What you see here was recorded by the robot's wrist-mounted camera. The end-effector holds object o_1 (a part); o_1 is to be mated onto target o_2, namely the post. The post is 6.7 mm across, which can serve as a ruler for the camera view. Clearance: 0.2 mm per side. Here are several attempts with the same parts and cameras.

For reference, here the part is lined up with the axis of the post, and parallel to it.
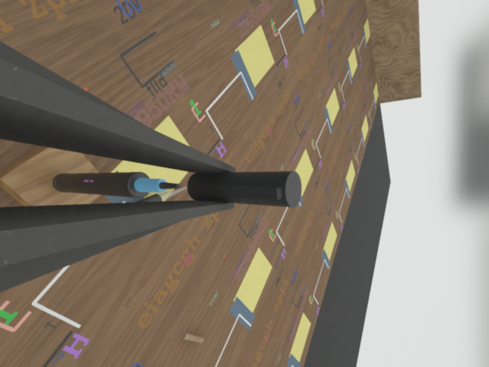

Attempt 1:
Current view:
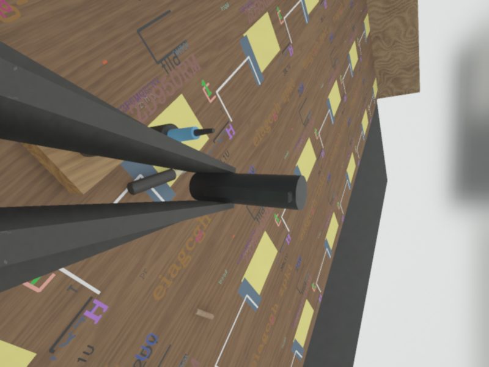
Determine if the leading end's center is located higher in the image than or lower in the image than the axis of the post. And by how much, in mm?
23 mm lower
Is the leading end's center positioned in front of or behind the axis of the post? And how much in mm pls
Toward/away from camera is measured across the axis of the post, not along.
17 mm in front
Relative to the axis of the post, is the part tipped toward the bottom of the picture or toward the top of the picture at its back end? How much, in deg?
3° down
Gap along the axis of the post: 5 mm

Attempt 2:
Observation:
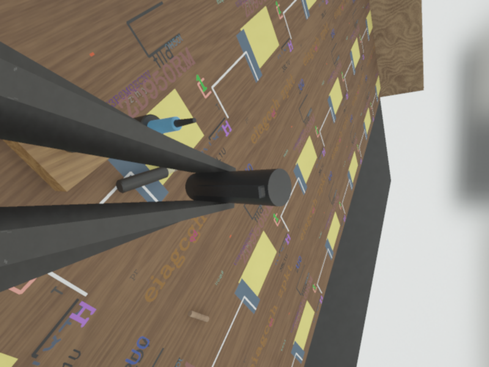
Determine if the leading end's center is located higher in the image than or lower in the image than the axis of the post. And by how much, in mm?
27 mm lower
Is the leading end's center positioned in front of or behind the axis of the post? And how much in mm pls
5 mm in front
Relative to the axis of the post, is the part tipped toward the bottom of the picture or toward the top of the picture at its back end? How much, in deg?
2° up
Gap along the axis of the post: 3 mm

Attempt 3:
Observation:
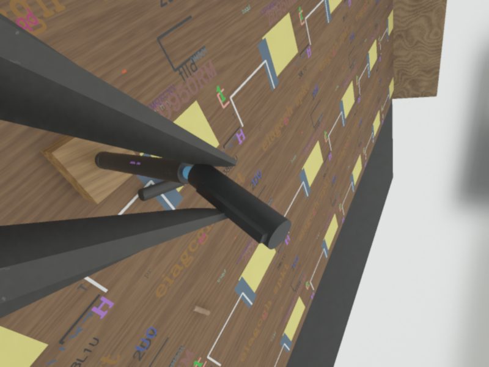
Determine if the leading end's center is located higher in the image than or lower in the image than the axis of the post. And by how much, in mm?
0 mm
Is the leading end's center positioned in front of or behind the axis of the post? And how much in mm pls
23 mm in front
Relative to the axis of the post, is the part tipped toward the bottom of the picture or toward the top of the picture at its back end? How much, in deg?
22° down
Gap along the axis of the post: 5 mm
